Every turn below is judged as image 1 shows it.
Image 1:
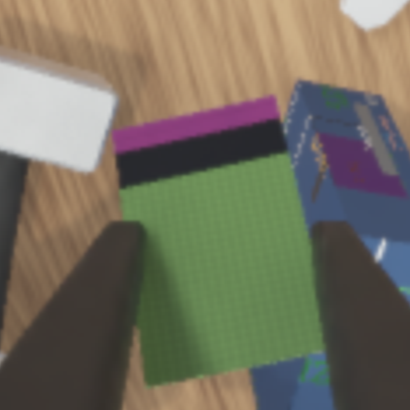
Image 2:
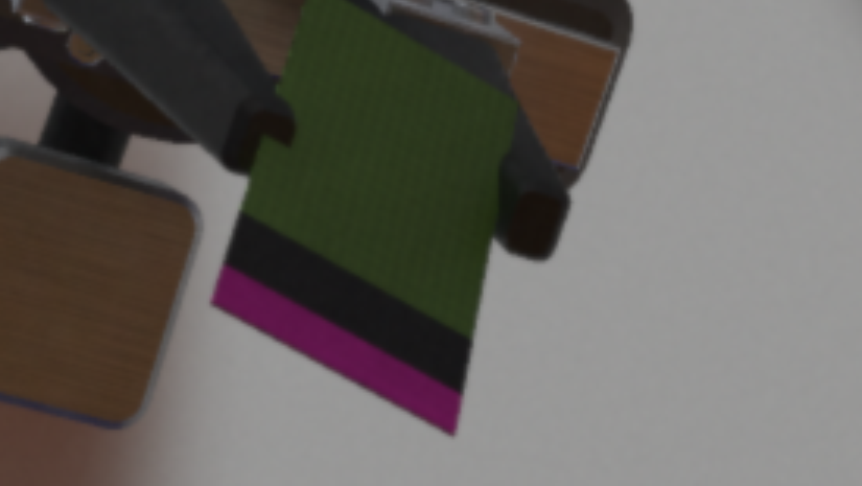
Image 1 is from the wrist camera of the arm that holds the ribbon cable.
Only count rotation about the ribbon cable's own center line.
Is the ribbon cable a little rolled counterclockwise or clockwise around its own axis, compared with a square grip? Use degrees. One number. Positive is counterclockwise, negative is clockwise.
9.0

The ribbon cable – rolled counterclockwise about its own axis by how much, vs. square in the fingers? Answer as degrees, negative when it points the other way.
9.0
